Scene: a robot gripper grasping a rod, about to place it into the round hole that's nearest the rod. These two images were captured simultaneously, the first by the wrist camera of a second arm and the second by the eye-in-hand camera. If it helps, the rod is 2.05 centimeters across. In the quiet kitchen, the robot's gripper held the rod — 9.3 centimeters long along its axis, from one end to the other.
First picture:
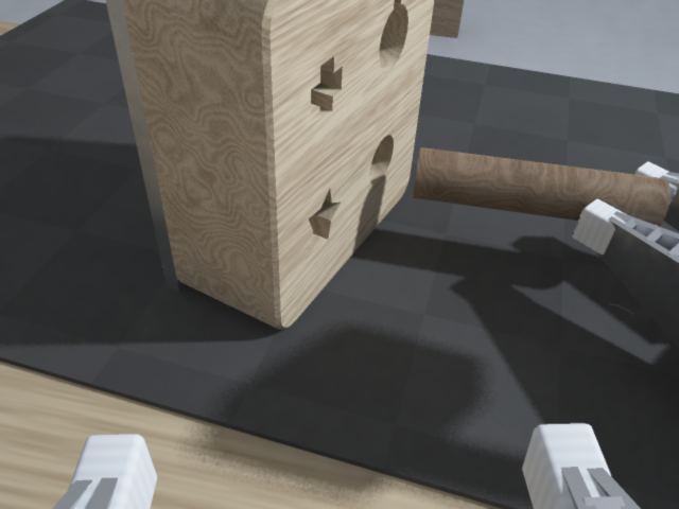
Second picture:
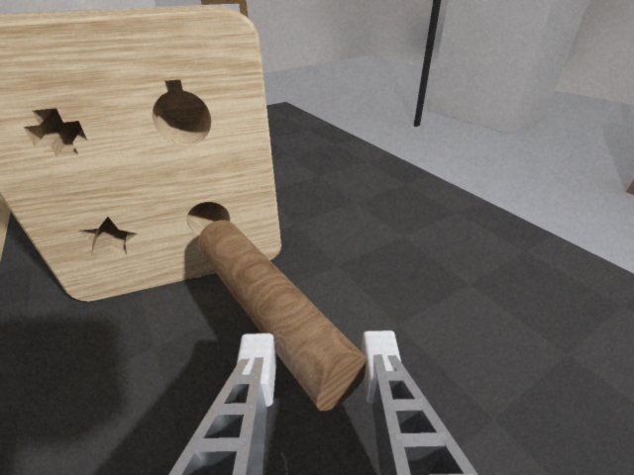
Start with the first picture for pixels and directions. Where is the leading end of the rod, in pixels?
(417, 172)

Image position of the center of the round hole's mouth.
(381, 160)

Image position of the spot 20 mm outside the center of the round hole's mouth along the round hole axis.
(426, 175)

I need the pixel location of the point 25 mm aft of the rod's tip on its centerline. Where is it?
(479, 181)

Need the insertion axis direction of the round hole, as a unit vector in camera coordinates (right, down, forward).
[-0.86, -0.36, 0.35]

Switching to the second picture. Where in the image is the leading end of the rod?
(218, 239)

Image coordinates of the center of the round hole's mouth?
(208, 220)

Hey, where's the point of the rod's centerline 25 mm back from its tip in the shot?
(241, 266)

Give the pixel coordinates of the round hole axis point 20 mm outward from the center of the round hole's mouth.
(211, 242)

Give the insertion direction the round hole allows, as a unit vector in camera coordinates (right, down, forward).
[-0.32, -0.57, 0.76]

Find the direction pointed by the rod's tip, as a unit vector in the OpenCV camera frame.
[-0.60, -0.46, 0.66]

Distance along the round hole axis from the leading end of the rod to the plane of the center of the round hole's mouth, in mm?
15 mm

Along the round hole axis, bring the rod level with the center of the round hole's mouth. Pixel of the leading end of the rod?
(215, 222)

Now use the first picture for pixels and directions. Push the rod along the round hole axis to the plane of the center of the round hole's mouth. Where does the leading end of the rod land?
(384, 161)

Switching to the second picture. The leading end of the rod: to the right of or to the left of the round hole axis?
Right

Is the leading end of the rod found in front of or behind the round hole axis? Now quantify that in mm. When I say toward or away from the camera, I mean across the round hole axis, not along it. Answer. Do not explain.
2 mm behind

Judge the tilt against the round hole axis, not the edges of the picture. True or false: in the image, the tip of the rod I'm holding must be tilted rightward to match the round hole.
True

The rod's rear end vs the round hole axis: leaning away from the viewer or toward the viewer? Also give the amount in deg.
2.6° toward

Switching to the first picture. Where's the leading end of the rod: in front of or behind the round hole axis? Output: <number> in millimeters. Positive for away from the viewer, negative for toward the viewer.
4
